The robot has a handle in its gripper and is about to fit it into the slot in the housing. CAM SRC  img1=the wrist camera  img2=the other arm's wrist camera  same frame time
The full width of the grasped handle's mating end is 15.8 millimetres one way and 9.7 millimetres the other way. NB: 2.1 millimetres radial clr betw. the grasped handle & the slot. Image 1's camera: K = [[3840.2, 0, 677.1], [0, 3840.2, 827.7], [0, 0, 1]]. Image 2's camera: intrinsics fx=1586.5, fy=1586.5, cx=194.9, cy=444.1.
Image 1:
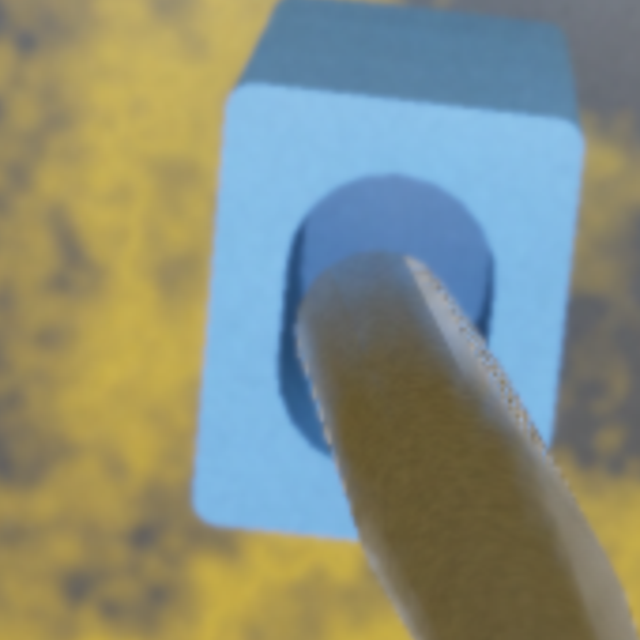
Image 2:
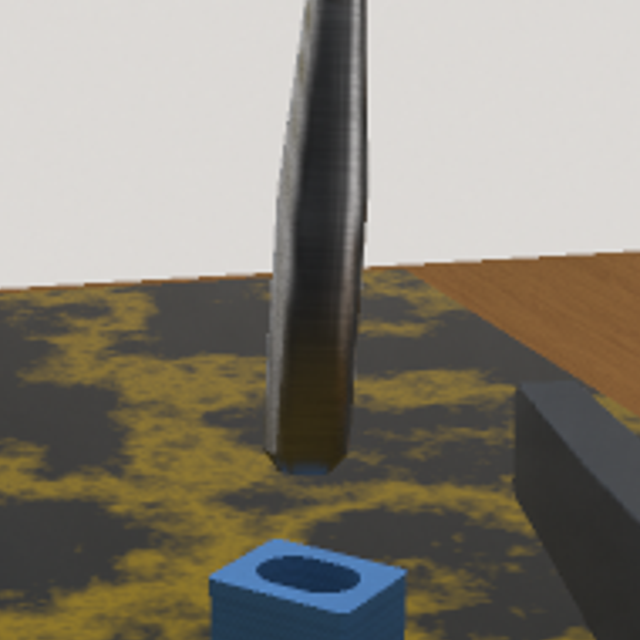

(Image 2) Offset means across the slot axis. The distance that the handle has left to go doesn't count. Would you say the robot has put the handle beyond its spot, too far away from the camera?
Yes
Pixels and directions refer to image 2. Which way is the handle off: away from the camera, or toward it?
away
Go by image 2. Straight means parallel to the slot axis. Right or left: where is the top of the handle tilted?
right
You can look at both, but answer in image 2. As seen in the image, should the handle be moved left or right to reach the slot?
Right
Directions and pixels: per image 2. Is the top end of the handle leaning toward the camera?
No
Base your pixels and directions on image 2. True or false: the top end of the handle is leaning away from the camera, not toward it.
True
